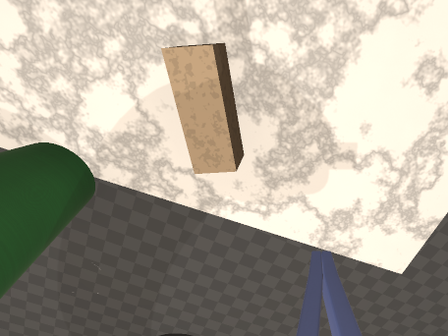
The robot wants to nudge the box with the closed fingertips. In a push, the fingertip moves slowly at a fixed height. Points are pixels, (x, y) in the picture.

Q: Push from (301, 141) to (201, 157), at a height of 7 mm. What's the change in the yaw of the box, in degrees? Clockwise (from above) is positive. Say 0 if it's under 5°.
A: 42

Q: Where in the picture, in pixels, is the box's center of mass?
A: (209, 110)

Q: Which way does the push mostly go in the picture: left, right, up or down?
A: left
